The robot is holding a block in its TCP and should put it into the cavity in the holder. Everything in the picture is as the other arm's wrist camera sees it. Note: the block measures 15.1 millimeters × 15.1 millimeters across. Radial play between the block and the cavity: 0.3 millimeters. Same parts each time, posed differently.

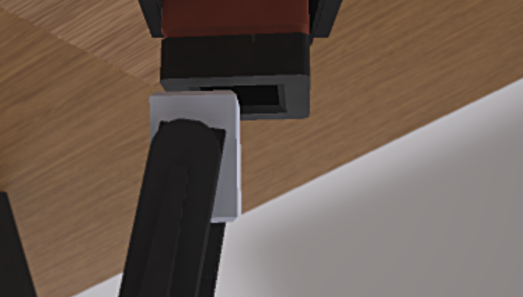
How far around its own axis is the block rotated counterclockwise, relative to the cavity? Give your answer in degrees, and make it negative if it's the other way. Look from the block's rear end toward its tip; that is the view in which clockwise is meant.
-3.2

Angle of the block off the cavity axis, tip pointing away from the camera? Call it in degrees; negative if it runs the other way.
-8.9

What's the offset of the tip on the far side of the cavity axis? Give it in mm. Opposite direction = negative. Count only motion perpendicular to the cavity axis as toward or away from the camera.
-13.3

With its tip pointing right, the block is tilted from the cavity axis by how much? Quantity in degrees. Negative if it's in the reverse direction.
-1.3

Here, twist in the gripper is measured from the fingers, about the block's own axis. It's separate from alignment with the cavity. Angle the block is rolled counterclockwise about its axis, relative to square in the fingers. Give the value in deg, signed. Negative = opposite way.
-1.9
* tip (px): [197, 97]

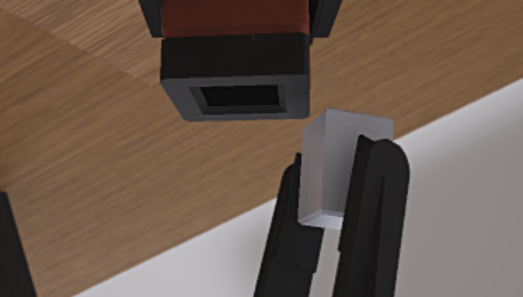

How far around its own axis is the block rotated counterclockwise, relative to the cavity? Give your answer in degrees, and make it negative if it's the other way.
-18.8

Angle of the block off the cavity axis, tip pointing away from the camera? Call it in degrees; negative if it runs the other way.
3.2

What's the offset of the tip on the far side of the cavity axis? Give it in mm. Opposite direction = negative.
10.9

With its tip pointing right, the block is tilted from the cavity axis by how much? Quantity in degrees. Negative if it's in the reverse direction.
4.9

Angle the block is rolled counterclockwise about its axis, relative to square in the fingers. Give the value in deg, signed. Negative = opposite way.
21.0
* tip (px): [346, 121]

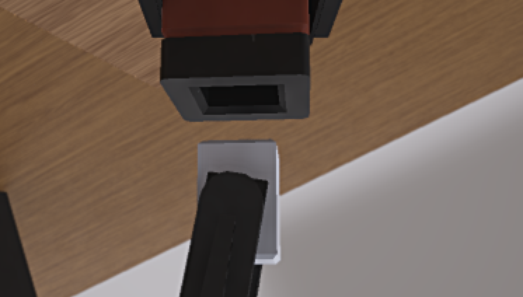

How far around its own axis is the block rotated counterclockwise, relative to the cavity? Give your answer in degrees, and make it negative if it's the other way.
0.0

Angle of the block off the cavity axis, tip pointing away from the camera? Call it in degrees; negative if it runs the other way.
0.0

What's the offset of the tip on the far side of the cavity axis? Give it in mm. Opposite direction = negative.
0.0

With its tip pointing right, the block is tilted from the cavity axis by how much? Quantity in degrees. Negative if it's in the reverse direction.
0.0

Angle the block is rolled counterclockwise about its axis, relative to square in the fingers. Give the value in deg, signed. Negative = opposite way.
0.0
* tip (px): [240, 148]

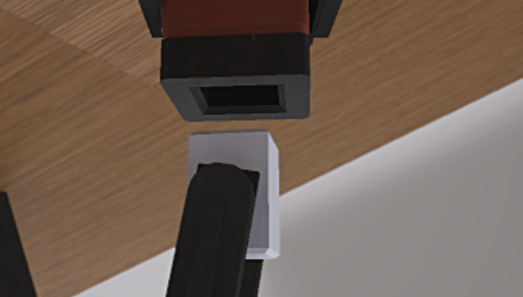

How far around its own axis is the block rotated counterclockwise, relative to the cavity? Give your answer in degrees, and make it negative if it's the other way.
5.0

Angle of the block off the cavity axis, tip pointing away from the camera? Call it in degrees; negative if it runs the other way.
0.0

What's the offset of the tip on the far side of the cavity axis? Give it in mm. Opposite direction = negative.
-4.6

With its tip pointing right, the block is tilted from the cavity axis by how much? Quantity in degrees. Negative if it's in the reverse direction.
0.0

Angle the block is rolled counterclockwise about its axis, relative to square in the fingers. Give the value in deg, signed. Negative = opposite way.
0.0
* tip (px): [235, 139]

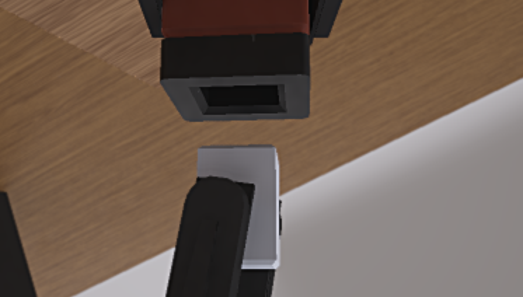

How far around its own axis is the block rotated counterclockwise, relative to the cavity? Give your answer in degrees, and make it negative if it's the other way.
0.0

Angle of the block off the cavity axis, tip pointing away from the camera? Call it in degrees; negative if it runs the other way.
0.0

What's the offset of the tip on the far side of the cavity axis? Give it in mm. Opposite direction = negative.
0.0

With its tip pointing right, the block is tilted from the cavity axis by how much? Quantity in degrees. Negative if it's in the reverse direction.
0.2

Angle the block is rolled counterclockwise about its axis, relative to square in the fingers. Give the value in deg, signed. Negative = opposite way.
-13.1
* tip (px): [240, 152]

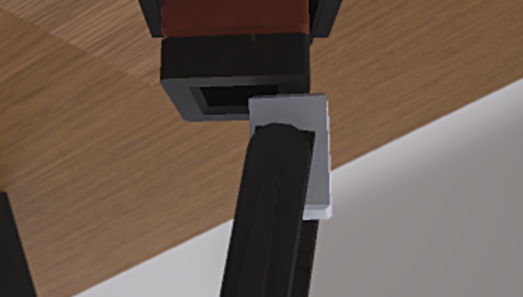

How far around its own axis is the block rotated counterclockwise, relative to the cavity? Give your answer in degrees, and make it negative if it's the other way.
3.6

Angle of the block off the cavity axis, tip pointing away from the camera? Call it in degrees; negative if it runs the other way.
0.0

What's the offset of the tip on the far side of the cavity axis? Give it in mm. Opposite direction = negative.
-0.5

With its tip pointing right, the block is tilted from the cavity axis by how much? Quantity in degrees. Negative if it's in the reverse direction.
0.0

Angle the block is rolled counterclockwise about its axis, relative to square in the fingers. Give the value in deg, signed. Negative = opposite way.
-5.1
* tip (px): [290, 104]

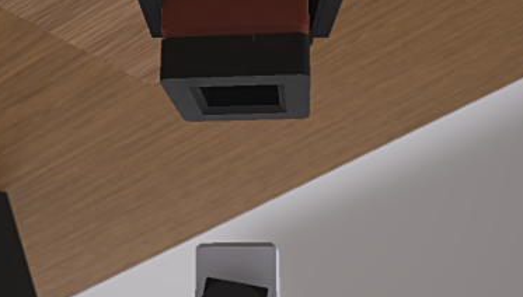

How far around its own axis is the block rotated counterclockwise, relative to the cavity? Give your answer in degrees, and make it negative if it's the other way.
0.0

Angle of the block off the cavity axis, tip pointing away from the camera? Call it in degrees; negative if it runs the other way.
-0.3

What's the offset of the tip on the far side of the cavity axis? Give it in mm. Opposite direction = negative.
1.7

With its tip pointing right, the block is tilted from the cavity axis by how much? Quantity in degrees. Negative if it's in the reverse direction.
-0.2
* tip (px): [239, 245]

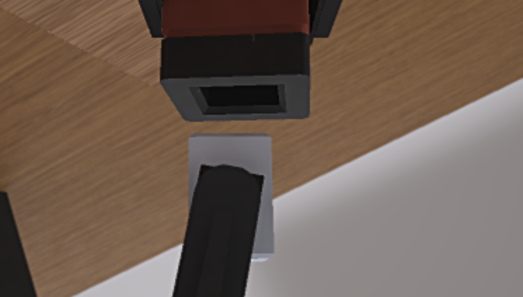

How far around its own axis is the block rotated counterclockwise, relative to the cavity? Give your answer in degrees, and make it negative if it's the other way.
-7.4

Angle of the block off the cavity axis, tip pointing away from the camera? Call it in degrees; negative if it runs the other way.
-2.2

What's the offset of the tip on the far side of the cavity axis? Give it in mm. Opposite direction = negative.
-6.0

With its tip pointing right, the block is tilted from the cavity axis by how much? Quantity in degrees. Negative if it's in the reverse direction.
-1.0

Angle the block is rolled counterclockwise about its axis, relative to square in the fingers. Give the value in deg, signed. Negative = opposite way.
0.0
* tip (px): [229, 140]
